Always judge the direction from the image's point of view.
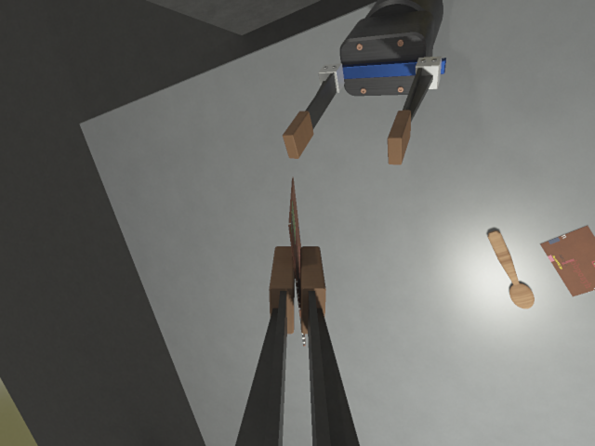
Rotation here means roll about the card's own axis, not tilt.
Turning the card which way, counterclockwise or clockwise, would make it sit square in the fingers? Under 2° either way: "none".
clockwise
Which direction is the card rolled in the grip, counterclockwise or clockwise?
counterclockwise
